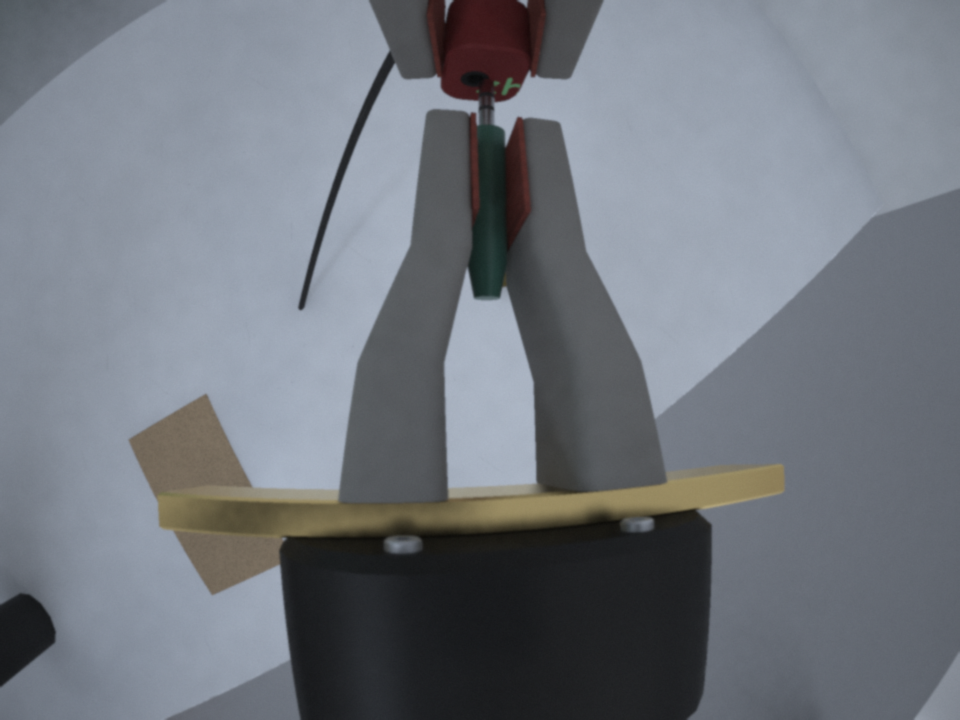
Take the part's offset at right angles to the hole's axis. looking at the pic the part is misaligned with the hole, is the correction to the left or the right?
to the left
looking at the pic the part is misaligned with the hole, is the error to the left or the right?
to the right
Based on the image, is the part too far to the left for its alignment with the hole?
No
